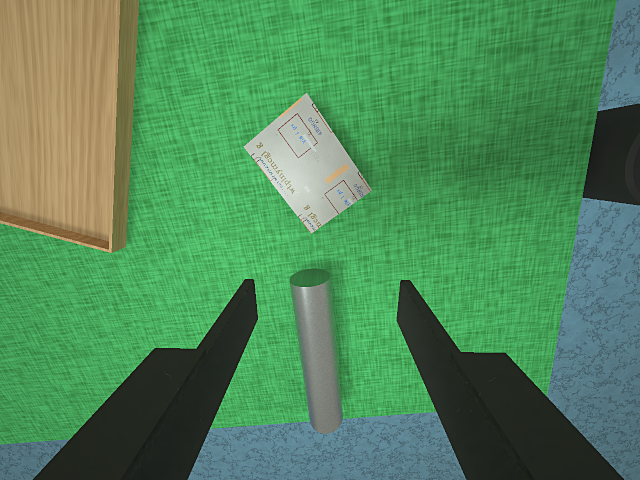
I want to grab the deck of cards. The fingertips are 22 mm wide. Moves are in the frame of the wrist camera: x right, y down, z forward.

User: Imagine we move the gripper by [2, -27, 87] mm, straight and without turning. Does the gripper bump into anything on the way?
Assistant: No

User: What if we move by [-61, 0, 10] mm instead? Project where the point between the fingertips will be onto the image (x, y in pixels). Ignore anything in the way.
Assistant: [209, 294]

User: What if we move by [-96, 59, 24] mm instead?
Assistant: [157, 391]

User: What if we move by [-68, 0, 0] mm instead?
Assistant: [185, 299]

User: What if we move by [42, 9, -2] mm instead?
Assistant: [416, 320]

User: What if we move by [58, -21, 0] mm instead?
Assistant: [448, 255]

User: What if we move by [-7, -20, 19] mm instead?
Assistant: [312, 255]

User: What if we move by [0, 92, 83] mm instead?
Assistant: [323, 387]

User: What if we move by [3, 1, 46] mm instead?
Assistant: [329, 284]
